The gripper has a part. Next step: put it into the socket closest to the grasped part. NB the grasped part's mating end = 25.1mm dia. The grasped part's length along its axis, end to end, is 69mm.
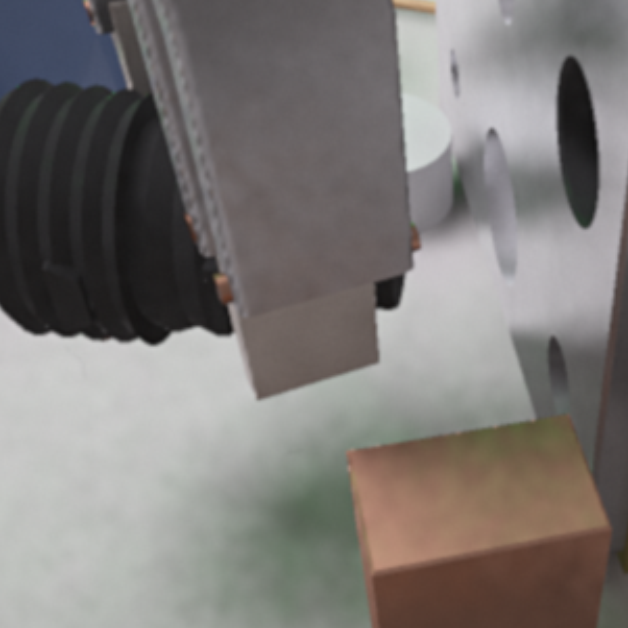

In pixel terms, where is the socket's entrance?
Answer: [576, 144]

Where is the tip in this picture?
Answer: [401, 245]

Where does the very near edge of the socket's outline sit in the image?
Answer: [596, 139]

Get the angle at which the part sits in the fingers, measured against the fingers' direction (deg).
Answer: 88°

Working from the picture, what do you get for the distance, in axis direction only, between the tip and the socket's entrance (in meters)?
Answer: 0.033 m

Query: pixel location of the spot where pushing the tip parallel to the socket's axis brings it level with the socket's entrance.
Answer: [566, 227]

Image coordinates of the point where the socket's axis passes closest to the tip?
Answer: [397, 161]

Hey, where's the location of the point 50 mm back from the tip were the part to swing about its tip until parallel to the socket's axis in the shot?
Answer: [124, 276]

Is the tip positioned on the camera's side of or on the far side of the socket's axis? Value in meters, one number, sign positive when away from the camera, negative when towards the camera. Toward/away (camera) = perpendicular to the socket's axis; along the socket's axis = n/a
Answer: 0.015

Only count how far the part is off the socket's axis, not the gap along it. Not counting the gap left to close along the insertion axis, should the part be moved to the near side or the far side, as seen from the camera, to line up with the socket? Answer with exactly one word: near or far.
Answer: near

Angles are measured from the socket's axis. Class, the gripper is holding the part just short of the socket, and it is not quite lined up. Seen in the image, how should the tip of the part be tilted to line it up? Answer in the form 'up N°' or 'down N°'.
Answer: up 11°

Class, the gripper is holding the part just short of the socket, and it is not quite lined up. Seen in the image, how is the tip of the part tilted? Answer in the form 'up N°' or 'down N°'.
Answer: down 11°

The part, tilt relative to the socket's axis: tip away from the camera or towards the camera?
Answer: towards

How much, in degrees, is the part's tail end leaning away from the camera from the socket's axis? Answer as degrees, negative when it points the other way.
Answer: 12

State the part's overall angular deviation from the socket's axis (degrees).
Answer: 17°
